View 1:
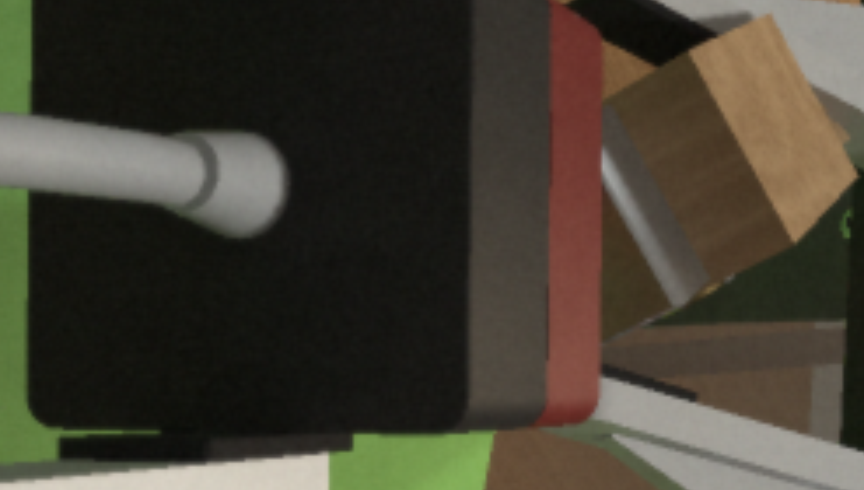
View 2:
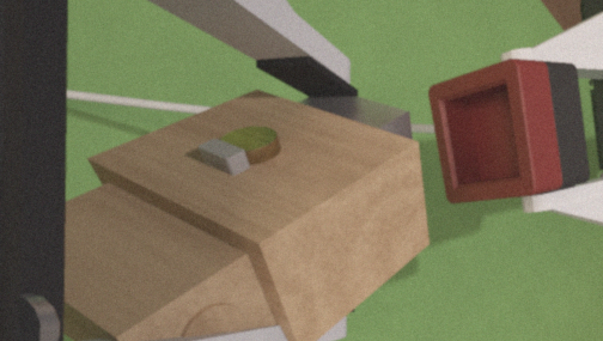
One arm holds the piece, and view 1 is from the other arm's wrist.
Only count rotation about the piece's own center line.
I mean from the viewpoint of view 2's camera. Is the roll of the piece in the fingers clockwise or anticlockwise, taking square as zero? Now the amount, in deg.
Clockwise, 24°
